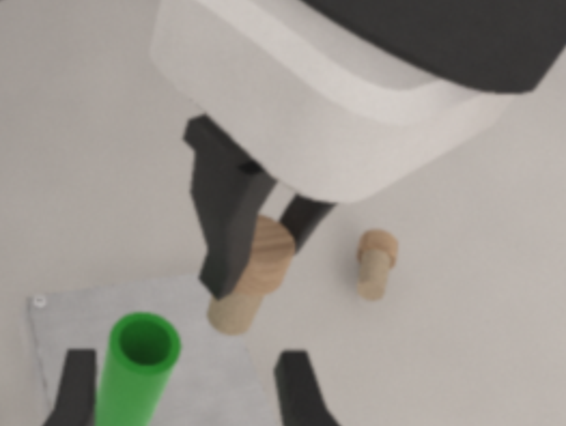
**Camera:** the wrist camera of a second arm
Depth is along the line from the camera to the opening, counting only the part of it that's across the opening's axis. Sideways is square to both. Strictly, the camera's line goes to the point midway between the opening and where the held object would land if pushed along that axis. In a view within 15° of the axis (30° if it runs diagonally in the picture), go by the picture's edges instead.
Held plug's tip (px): (229, 317)
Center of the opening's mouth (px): (145, 342)
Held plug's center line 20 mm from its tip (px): (243, 277)
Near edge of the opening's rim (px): (135, 363)
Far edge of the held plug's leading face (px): (235, 302)
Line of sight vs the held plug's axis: 42°
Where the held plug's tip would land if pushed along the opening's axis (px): (227, 321)
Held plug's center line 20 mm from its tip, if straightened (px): (247, 283)

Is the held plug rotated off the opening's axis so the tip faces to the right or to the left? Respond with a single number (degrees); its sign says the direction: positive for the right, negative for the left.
5

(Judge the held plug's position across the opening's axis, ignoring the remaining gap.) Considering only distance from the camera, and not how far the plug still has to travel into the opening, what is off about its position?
It is too far from the camera

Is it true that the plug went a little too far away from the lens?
Yes

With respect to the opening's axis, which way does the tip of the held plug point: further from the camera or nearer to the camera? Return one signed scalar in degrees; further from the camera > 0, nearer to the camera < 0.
-4

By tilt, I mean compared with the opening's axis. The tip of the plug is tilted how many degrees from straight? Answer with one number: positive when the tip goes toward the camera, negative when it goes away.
+4°
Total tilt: 7°
